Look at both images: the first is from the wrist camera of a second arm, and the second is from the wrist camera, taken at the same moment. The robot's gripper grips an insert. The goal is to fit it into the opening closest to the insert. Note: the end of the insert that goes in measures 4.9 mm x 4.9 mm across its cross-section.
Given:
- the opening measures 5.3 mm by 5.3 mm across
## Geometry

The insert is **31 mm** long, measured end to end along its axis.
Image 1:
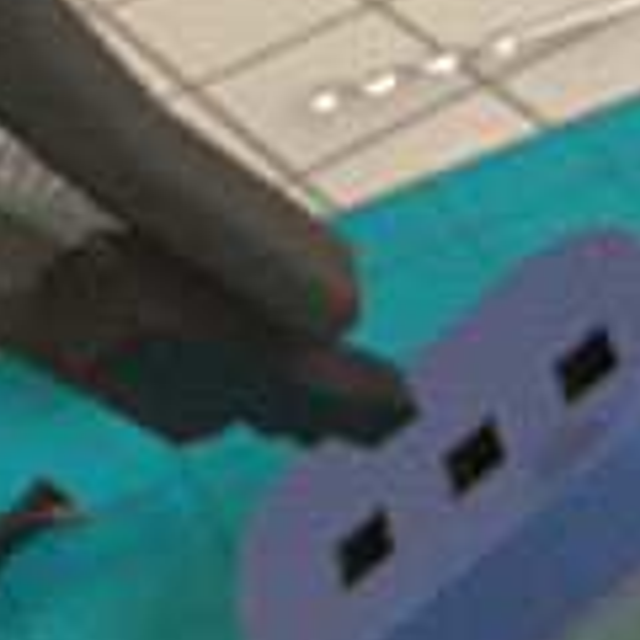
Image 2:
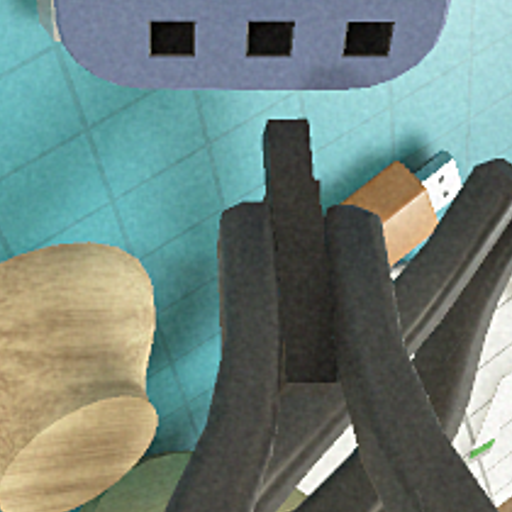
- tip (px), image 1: (387, 408)
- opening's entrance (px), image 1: (473, 457)
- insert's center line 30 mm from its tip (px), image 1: (98, 301)
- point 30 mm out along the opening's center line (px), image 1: (178, 267)
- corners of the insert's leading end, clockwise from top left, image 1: (349, 400), (399, 364), (424, 415), (374, 452)
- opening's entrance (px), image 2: (269, 39)
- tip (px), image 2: (284, 126)
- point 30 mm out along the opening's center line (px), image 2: (287, 223)
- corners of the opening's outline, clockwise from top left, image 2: (249, 22), (292, 22), (289, 55), (246, 55)
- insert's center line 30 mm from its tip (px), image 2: (305, 382)
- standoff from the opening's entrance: 11.9 mm
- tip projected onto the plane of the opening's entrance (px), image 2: (277, 61)
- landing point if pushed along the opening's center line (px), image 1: (494, 477)

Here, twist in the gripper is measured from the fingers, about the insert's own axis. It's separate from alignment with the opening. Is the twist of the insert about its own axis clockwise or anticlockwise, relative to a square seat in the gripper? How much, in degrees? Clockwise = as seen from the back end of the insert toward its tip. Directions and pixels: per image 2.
clockwise, 1°

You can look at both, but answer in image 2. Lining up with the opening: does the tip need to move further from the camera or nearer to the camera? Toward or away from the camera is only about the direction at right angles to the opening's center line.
nearer

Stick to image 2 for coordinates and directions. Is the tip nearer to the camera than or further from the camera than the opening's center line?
further

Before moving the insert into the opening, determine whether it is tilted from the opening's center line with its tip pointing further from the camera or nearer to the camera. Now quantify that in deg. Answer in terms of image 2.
nearer, 22°

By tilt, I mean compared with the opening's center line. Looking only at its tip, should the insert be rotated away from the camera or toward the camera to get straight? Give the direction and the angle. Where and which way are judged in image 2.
Away from the camera, 22°

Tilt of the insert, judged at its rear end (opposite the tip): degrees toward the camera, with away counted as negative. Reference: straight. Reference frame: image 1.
20°

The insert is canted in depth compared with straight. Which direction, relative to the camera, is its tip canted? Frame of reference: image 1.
Away from the camera

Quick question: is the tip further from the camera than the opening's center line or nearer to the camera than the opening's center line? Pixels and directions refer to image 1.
nearer

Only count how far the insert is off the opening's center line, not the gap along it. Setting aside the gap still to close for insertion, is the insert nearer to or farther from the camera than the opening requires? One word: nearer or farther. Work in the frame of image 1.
nearer

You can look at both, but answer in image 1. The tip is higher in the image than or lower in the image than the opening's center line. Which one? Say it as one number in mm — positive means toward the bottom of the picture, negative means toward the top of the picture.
0.4

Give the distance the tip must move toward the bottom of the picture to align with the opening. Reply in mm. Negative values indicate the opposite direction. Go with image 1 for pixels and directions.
-0.4
